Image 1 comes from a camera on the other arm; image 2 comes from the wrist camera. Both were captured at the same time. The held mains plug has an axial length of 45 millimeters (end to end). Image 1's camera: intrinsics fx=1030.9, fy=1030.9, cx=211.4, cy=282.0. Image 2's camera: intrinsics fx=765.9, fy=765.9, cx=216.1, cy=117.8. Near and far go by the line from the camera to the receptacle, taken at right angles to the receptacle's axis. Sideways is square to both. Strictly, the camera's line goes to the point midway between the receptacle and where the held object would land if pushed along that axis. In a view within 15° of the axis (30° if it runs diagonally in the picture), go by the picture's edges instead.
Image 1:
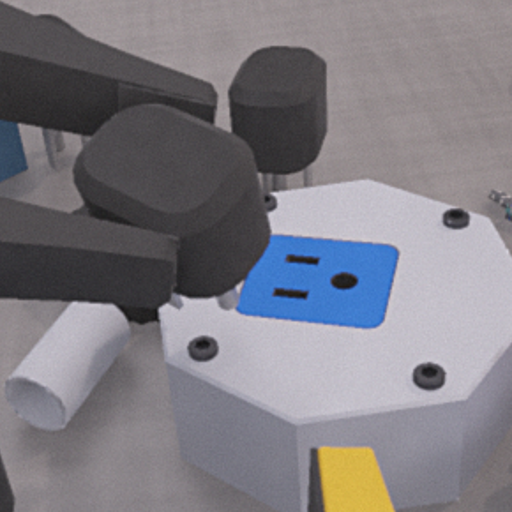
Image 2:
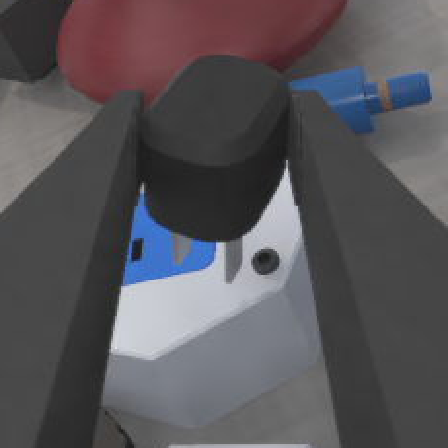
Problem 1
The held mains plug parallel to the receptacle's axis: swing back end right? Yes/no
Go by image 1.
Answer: yes

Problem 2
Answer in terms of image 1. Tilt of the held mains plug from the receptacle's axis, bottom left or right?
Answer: right

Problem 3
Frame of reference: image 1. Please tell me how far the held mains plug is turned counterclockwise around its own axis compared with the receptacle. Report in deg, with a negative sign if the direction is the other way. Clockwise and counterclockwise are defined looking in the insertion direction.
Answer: -23

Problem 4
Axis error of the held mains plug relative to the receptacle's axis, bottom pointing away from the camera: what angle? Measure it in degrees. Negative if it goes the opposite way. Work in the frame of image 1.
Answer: 18

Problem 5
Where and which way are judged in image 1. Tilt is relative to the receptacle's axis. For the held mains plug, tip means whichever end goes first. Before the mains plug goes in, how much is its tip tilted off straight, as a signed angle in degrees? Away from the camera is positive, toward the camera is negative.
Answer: +18°

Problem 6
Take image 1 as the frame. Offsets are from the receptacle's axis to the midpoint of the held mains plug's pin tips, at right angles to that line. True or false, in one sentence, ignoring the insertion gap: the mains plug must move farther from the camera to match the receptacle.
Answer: True, it must move farther from the camera.

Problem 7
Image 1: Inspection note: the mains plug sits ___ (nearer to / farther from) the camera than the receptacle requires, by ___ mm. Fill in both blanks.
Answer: Nearer to, 12.8 mm
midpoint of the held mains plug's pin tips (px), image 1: (206, 290)
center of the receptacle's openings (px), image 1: (318, 278)
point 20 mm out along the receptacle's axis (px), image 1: (315, 205)
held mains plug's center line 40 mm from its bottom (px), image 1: (164, 173)
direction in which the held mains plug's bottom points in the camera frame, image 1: [0.19, 0.54, 0.82]
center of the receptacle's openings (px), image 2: (161, 229)
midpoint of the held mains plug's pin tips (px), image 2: (216, 249)
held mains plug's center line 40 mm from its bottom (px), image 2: (216, 114)
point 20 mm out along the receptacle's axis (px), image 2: (131, 176)
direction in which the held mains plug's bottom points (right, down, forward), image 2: [0.00, 0.78, 0.63]
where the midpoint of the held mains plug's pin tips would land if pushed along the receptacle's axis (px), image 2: (229, 274)
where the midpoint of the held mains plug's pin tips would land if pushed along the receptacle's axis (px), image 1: (210, 323)

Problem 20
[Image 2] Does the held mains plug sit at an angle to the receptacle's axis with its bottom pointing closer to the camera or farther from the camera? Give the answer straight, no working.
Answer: farther

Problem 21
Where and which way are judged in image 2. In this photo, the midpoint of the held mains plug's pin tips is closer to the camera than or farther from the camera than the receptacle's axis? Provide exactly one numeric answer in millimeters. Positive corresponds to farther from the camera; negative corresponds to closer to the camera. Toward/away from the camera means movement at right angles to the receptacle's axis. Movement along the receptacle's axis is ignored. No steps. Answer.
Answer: -26.1

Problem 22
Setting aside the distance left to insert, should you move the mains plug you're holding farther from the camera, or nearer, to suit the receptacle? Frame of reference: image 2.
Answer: Farther
